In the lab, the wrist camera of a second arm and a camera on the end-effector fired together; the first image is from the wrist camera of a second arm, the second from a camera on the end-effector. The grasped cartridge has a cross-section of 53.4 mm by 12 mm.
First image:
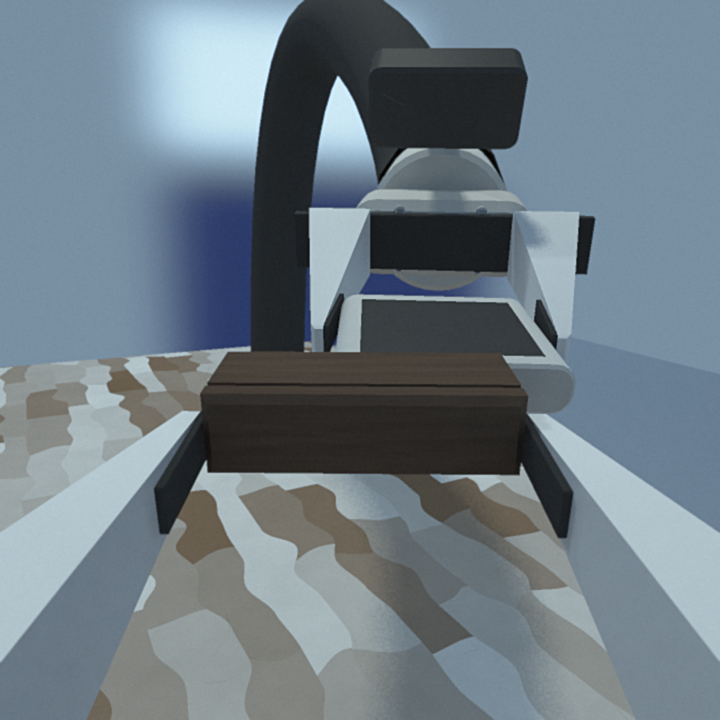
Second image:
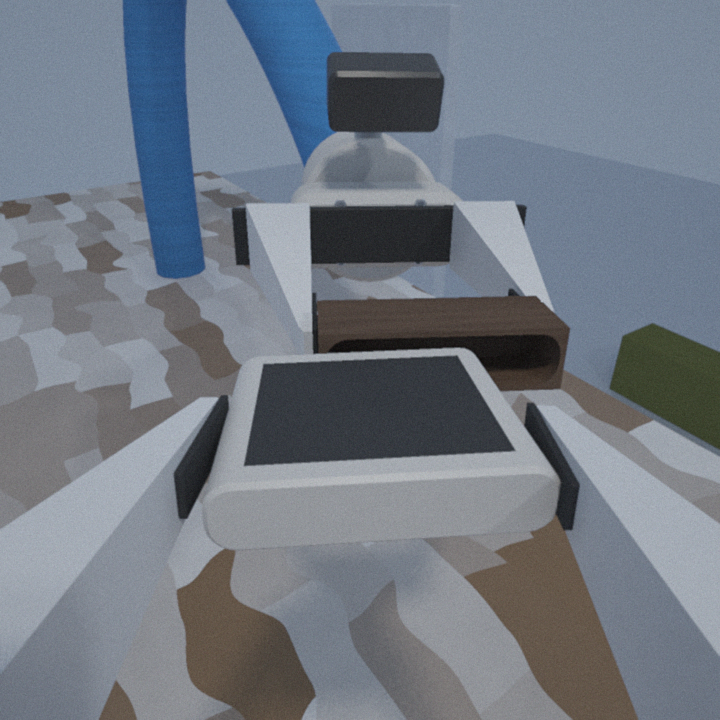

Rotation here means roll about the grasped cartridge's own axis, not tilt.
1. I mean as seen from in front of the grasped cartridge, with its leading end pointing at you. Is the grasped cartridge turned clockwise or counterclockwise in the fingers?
Clockwise
